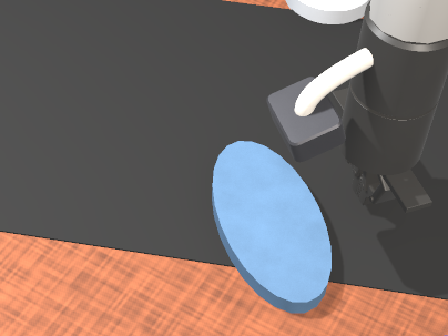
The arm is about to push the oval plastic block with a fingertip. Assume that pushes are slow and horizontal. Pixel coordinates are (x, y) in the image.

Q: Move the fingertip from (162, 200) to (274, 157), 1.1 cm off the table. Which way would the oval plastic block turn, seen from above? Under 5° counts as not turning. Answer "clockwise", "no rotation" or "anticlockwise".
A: clockwise
